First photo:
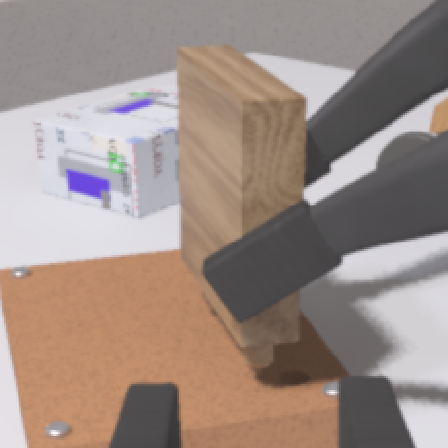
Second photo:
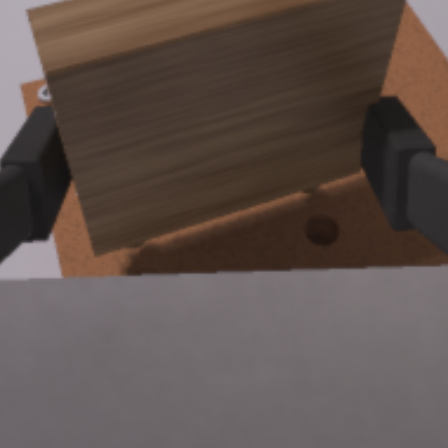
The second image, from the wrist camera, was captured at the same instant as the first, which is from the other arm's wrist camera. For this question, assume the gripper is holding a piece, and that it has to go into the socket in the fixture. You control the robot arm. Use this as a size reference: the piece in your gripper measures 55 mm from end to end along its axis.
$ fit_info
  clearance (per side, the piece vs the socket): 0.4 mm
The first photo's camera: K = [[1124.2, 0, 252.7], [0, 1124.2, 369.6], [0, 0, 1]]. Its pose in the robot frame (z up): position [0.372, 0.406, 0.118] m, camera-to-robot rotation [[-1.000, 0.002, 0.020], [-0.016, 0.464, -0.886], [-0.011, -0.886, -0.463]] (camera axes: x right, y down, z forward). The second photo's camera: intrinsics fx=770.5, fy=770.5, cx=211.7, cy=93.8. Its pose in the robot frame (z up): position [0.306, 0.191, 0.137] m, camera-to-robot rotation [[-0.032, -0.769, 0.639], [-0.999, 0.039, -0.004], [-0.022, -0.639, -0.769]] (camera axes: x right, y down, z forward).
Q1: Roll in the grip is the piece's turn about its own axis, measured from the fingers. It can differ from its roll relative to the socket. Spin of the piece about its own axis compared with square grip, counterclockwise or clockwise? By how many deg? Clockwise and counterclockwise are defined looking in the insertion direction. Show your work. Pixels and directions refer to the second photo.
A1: Across its bottom, its midline runs from (116, 240) to (318, 177)
Square in the fingers, that would run from (113, 210) to (327, 205)
So it's rolled about 18° counterclockwise
=> counterclockwise, 18°
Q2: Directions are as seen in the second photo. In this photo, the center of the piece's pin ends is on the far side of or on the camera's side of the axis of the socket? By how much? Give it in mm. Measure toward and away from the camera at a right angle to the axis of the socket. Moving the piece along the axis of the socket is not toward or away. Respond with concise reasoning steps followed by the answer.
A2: The second photo: bottom at (220, 207), socket at (236, 256)
The first photo: bottom at (234, 328), socket at (270, 342)
Let g be the gap along the axis, d the offset away from the second photo's camera, and s the offset to the right in the second photo
s ≈ -2.7 mm
In the second photo it looks 8.7 mm out along the axis: 0.47 g + 0.88 d + 0.02 s = 8.7
In the first photo it looks 3.1 mm out along the axis: 0.9 g + 0.02 d + 0.44 s = 3.1
Solving: g = 4.6 mm, d = 7.5 mm
=> far side, 7.5 mm
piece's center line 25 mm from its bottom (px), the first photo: (235, 216)
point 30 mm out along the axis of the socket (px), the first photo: (269, 211)
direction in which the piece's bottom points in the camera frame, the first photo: [-0.01, 0.89, 0.45]
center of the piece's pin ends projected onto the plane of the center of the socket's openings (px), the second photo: (220, 220)
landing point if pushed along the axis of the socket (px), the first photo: (235, 348)
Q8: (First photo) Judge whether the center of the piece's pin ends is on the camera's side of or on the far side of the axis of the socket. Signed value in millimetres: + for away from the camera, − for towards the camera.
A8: -2.3
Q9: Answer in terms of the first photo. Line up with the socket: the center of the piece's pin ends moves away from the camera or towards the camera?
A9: away
